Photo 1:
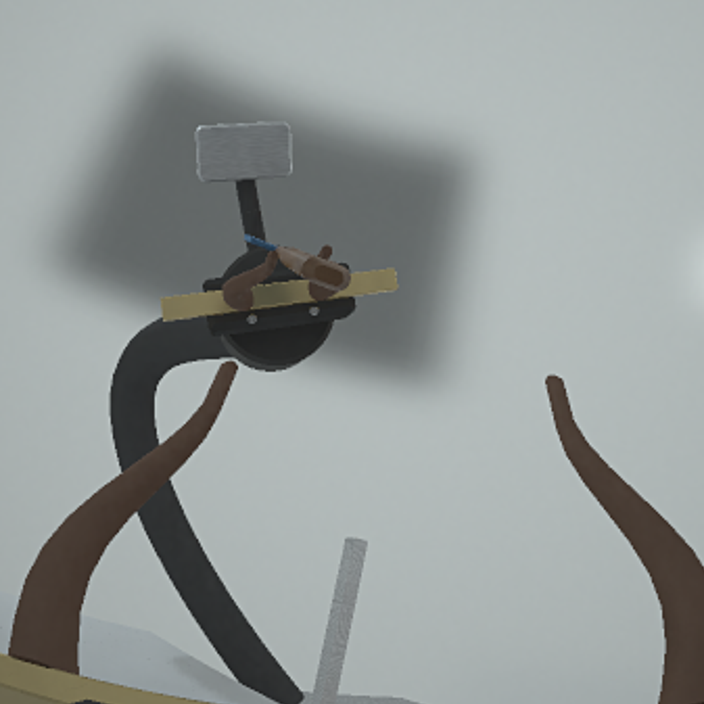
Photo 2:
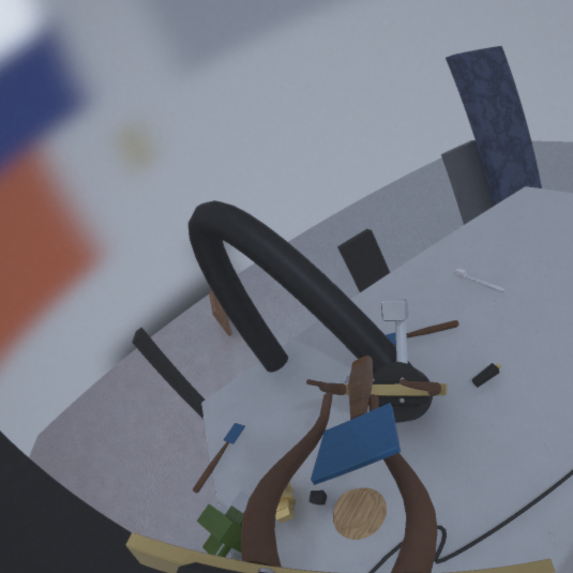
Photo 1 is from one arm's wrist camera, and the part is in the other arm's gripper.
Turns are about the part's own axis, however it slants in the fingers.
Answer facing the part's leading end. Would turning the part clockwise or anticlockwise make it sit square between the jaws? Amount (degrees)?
27.4 deg anticlockwise
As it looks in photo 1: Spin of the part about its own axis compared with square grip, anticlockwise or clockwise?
Clockwise
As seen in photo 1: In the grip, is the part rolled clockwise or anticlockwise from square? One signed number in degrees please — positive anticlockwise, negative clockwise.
-27.4
